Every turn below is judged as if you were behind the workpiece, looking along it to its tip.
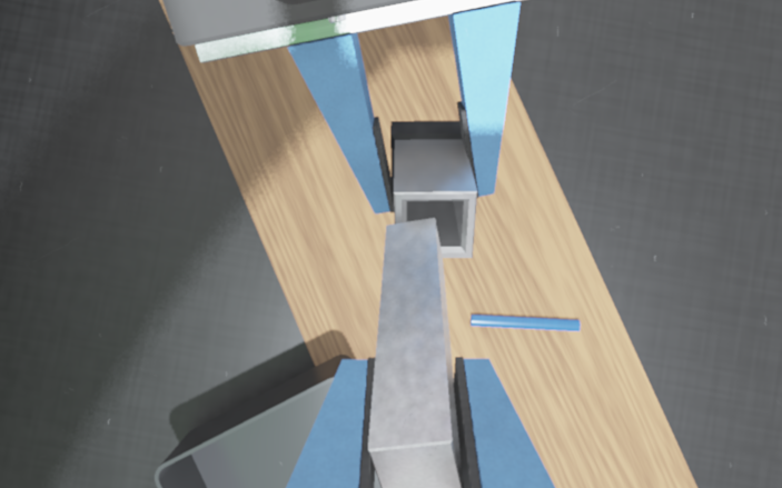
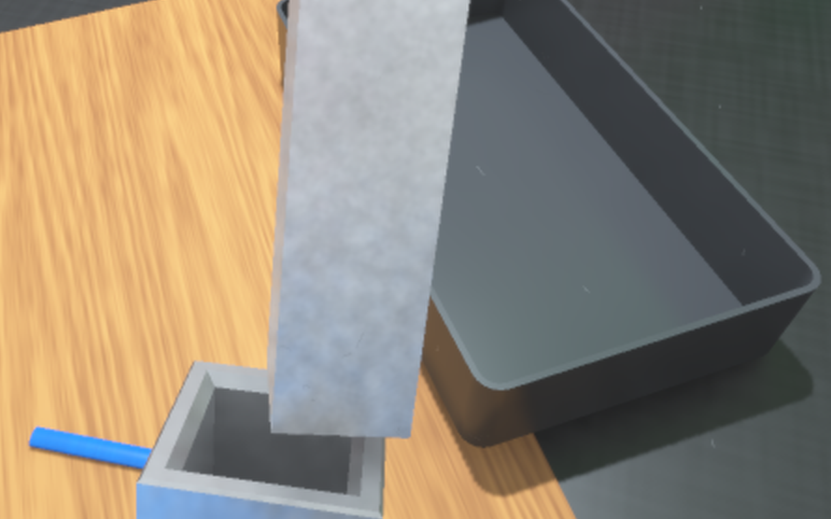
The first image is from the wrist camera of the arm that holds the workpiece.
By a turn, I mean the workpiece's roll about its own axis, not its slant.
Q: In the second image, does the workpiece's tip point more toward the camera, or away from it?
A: Away
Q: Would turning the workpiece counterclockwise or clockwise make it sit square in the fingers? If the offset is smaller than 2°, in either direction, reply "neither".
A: Clockwise
